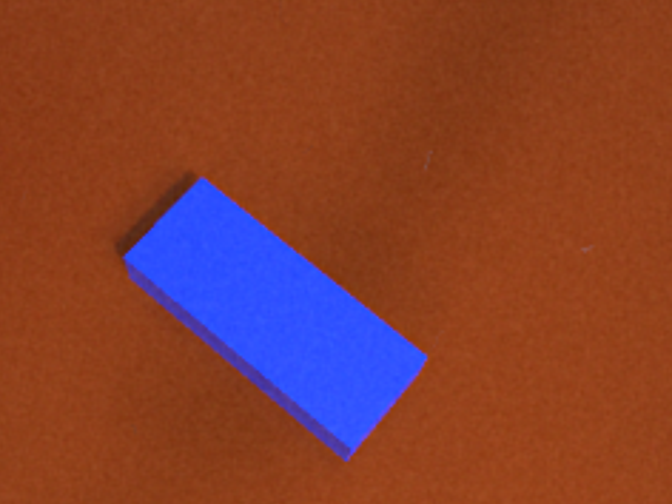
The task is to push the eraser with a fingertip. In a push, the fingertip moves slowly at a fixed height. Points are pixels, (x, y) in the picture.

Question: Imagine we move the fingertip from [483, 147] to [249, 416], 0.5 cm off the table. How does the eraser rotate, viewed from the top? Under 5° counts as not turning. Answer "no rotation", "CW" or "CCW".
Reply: CW
